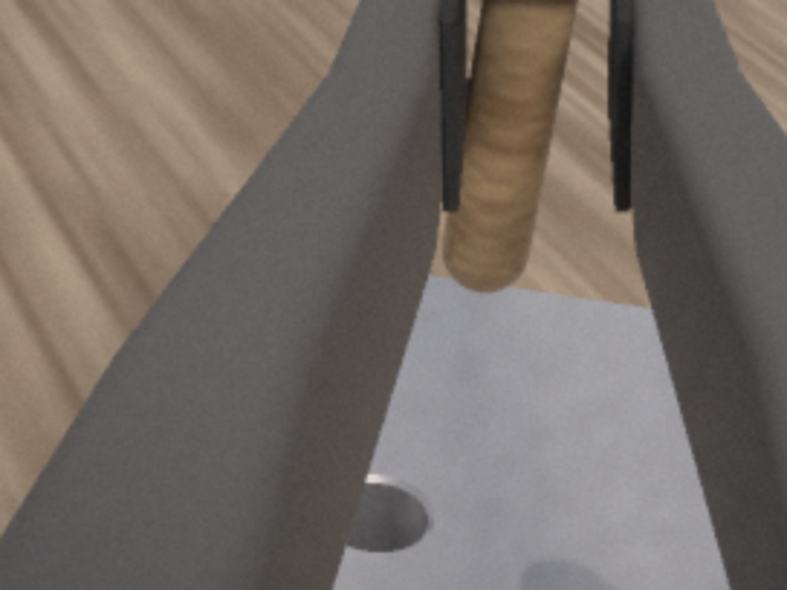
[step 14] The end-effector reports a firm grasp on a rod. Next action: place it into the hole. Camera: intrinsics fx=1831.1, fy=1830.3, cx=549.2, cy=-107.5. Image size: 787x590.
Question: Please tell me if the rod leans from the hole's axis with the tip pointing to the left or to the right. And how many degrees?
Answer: Left, 1°

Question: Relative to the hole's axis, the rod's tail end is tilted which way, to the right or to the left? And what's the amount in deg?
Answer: Right, 1°

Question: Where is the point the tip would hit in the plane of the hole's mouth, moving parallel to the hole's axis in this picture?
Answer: [449, 494]

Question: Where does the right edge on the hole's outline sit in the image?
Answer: [428, 519]

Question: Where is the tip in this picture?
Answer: [479, 283]

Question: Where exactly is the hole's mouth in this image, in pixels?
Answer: [376, 512]

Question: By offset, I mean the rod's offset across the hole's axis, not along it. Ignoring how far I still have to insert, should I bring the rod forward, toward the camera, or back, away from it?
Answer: I should bring it forward.

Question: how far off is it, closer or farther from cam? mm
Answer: farther, 3.8 mm

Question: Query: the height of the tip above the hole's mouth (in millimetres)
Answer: 22.7 mm

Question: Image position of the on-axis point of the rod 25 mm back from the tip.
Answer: [523, 38]

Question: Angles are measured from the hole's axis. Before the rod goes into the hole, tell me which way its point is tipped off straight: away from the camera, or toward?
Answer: Away

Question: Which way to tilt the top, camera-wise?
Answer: Away from the camera.

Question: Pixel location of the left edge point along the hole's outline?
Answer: [323, 505]

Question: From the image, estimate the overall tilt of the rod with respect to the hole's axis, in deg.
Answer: 4°

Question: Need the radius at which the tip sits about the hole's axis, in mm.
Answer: 7.5 mm
